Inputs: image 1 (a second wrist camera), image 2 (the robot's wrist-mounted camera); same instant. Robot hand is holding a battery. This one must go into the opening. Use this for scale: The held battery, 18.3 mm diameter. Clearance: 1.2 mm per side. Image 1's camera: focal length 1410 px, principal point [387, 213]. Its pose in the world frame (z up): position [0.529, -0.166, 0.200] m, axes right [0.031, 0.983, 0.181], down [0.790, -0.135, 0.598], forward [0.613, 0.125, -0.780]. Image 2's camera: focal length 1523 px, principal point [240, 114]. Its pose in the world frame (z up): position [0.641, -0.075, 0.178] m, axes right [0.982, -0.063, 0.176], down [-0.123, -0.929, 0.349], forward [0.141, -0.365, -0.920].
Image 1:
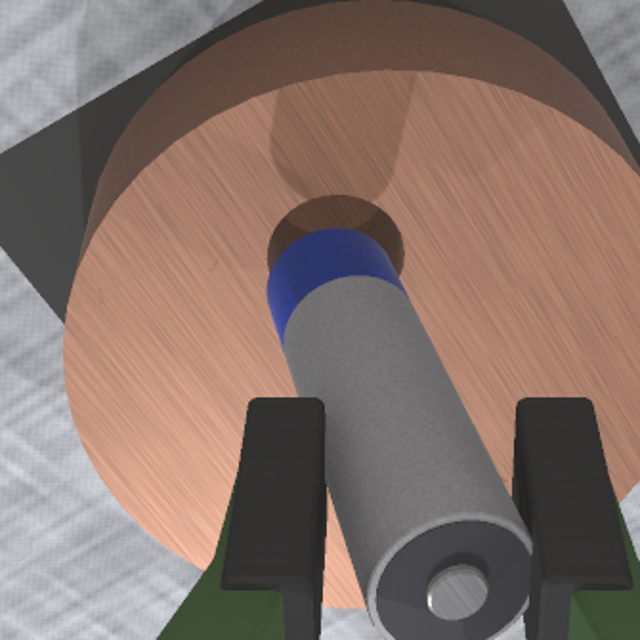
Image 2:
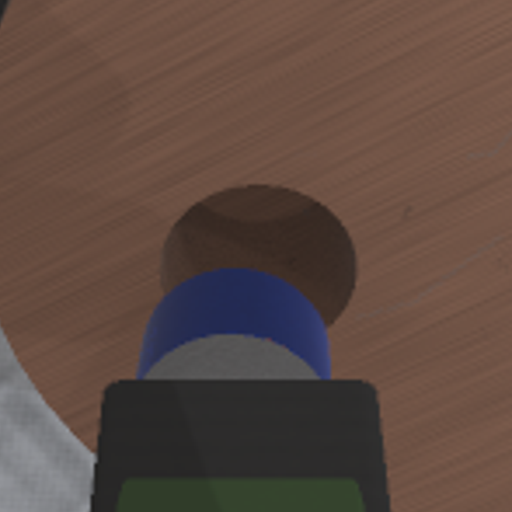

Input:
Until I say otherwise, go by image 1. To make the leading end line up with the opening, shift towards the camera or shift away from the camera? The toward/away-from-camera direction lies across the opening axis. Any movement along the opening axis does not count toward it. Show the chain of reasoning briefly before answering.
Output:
Image 1: leading end at [330, 285], opening at [336, 256]
Image 2: leading end at [235, 352], opening at [258, 271]
Let g be the gap along the axis, d the offset away from image 1's camera, and s the offset to the right in image 1
s ≈ -1.2 mm
In image 1 it looks 3.9 mm out along the axis: 0.48 g + 0.88 d + 0.01 s = 3.9
In image 2 it looks 7.9 mm out along the axis: 0.54 g - 0.04 d - 0.84 s = 7.9
Solving: g = 12.6 mm, d = -2.4 mm
Answer: away

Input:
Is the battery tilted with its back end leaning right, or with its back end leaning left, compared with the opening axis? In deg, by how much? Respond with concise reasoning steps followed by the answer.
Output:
Leading end at [330, 285]
50 mm back along its center line: [418, 498]
If it were straight, that would be at [349, 510]
The difference has a component of 69.6 px right
At about 9.1 px/mm, that's 69.6 / 9.1 = 7.6 mm
Its back end leans asin(7.6 / 50) = 9° that way, so its leading end points left
Answer: right, 9°
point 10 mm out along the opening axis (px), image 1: [339, 289]
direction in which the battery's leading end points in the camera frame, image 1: [-0.23, -0.43, 0.88]
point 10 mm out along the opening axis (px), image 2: [258, 326]
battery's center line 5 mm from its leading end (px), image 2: [234, 376]
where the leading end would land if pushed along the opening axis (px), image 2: [236, 282]
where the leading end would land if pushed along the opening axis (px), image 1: [326, 243]

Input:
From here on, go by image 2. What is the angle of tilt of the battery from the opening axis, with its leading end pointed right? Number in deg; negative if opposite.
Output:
+1
